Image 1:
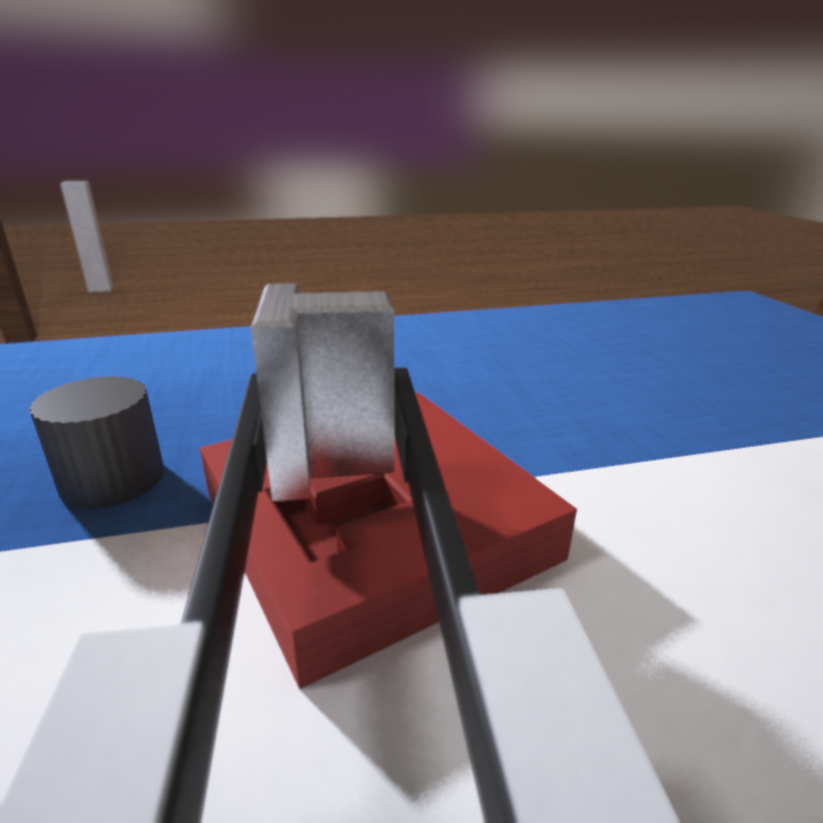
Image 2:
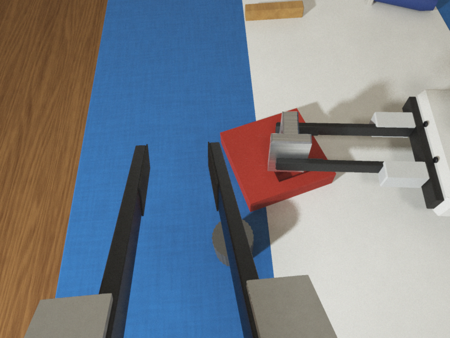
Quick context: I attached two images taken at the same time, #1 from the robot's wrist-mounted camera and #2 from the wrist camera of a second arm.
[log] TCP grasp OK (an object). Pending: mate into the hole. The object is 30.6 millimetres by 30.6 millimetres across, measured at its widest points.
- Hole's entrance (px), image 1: (344, 503)
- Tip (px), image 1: (335, 466)
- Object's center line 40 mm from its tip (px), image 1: (327, 324)
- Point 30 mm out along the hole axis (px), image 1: (339, 405)
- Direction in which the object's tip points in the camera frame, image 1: [-0.02, 0.88, 0.47]
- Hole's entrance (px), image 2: (288, 161)
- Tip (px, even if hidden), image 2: (285, 157)
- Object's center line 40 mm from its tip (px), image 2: (290, 130)
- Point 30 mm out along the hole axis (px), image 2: (292, 142)
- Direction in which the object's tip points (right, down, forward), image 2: [0.06, 0.49, 0.87]
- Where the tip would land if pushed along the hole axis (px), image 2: (284, 162)
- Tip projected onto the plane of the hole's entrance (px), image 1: (336, 494)
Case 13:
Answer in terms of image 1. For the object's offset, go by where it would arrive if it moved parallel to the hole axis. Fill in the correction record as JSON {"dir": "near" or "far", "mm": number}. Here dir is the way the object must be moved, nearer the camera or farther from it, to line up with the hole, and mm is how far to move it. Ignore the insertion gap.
{"dir": "near", "mm": 4.1}
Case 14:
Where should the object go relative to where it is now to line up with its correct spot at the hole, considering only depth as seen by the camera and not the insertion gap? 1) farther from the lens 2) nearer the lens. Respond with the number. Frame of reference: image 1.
2
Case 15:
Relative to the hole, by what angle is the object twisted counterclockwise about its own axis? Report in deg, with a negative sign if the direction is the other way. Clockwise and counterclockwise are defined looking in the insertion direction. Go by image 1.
-23
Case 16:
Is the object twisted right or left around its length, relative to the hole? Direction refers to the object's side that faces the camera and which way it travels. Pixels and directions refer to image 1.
Left
